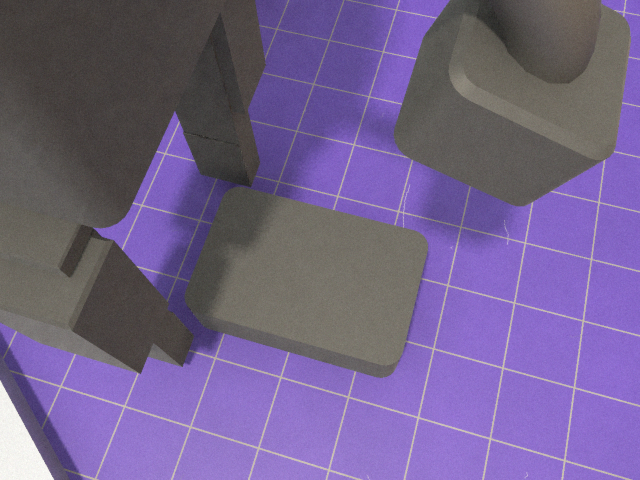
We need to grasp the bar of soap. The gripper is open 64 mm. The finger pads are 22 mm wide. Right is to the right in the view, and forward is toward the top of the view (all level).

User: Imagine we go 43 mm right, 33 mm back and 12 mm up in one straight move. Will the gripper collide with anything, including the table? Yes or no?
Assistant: Yes
